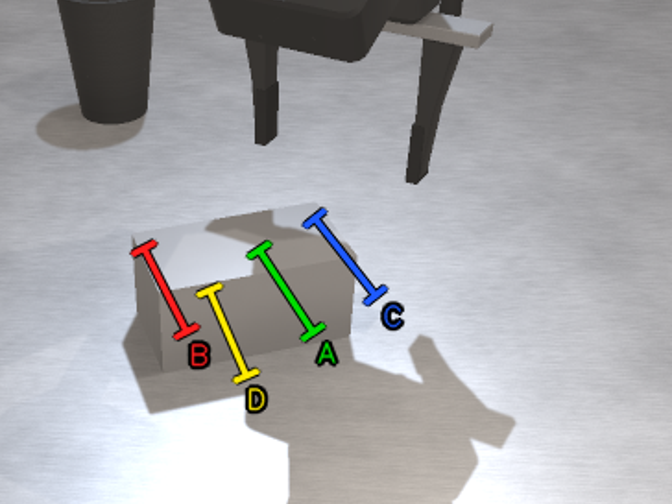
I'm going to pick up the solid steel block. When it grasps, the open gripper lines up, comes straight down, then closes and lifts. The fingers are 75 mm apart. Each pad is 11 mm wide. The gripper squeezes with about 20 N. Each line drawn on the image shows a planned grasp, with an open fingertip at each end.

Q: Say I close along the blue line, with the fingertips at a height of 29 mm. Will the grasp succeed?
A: No
